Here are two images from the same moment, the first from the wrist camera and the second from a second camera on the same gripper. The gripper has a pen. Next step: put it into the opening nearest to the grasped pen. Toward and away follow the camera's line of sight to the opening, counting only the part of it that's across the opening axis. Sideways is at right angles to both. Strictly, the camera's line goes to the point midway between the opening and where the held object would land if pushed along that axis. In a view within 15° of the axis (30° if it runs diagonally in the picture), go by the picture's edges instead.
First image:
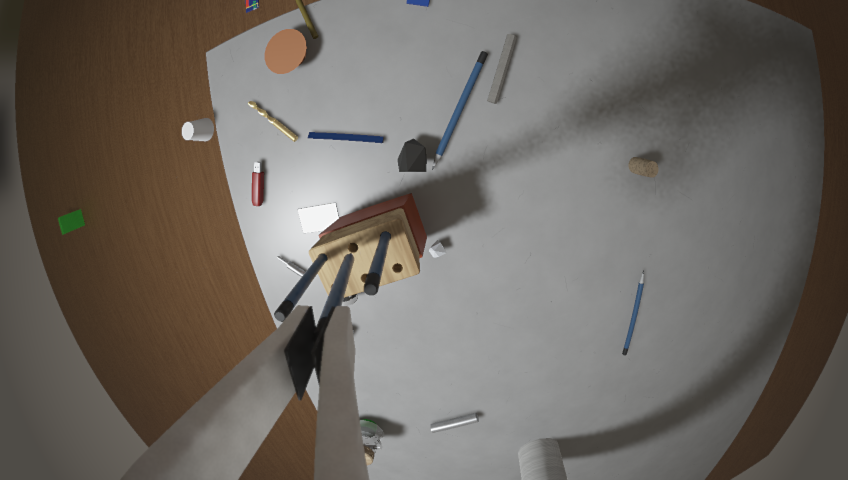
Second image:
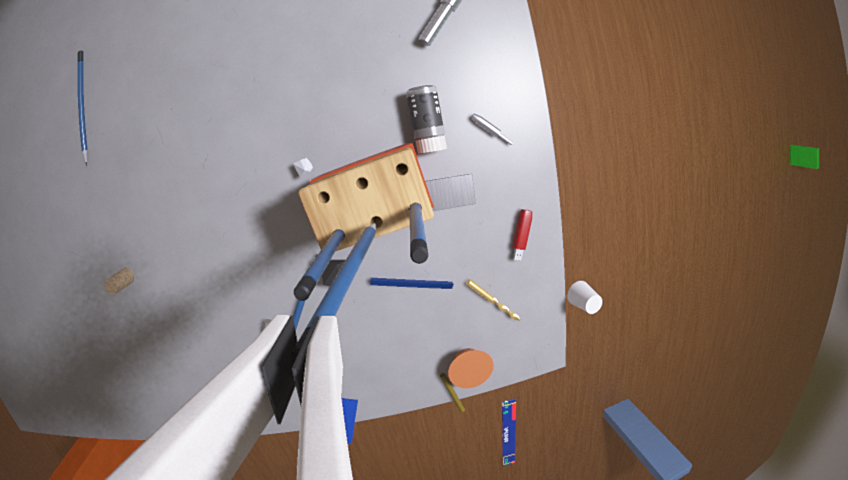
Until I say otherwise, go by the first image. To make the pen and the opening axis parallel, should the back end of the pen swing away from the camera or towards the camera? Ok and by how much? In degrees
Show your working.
If it were straight, the pen would be seen about 22° from end-on
It's seen about 15° from end-on
Its back end leans 22 - 15 = 7° towards the camera, so its leading end points away from the camera
So: 7 degrees away

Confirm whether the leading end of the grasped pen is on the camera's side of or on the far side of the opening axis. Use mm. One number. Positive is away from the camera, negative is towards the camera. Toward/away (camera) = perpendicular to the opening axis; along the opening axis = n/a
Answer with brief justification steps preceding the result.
The first image: leading end at (351, 253), opening at (353, 247)
The second image: leading end at (375, 223), opening at (376, 222)
Let g be the gap along the axis, d the offset away from the first image's camera, and s the offset to the right in the first image
s ≈ 0.8 mm
In the first image it looks 4.3 mm out along the axis: 0.36 g + 0.93 d = 4.3
In the second image it looks 0.8 mm out along the axis: 0.26 g - 0.95 d - 0.18 s = 0.8
Solving: g = 8.5 mm, d = 1.3 mm
So: 1.3

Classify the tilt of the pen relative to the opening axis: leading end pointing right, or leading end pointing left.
left

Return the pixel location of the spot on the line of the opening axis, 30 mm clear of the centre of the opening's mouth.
(345, 260)

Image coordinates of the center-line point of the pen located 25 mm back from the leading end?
(348, 261)

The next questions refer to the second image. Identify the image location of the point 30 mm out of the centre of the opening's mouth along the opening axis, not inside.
(371, 234)

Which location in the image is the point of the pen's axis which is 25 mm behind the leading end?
(367, 236)

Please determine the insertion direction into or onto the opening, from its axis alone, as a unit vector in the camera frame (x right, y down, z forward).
[-0.03, -0.29, 0.96]

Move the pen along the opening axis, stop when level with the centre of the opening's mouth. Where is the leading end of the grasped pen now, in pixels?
(376, 220)

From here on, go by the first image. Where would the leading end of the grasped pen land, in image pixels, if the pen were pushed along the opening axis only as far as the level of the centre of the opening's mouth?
(353, 249)
